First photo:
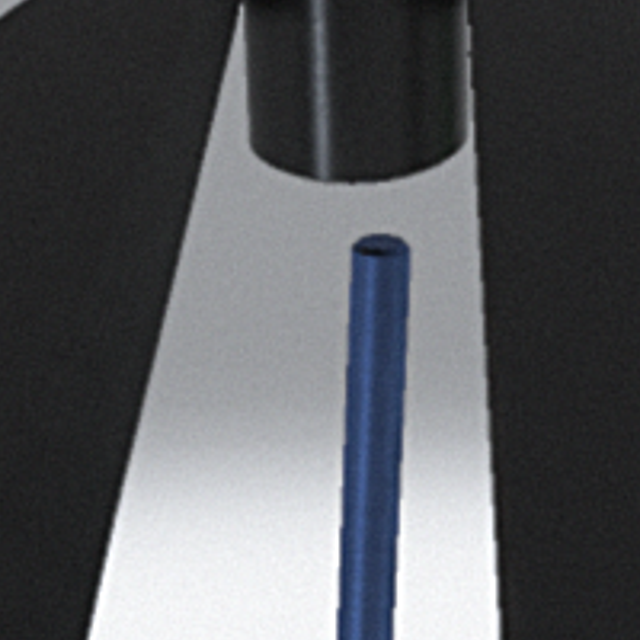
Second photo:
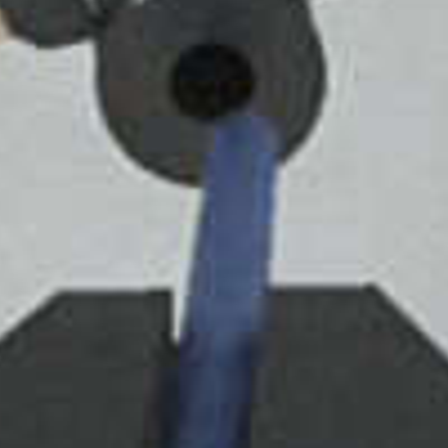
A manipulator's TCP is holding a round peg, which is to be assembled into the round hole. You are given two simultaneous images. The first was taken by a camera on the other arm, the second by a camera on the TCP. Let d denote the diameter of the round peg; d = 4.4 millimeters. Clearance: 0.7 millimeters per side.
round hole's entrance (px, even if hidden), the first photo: [359, 139]
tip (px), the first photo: [381, 241]
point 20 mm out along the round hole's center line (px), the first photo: [366, 391]
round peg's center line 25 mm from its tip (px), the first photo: [368, 566]
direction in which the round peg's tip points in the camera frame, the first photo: [0.05, -0.99, -0.15]
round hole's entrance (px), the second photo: [211, 82]
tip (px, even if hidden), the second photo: [244, 143]
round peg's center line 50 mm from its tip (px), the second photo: [217, 383]
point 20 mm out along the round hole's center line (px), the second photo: [229, 192]
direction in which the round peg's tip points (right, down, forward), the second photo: [-0.02, -0.31, 0.95]
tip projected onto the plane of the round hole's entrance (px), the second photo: [236, 98]
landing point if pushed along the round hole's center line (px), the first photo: [379, 131]
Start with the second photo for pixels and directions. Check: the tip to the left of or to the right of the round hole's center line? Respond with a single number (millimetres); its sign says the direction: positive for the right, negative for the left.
+1
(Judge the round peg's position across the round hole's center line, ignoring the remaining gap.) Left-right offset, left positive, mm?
-1 mm
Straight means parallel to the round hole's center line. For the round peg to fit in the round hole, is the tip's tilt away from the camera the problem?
Yes
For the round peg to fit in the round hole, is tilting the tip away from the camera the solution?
No
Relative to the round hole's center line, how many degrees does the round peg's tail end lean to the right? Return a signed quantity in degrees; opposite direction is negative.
-4
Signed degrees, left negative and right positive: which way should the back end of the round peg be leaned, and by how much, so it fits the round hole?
+4°
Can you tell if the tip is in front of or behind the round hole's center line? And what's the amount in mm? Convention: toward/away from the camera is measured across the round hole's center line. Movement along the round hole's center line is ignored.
behind, 1 mm
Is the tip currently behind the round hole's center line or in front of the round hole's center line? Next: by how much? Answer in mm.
behind, 1 mm
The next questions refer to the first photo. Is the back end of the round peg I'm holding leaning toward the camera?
Yes.
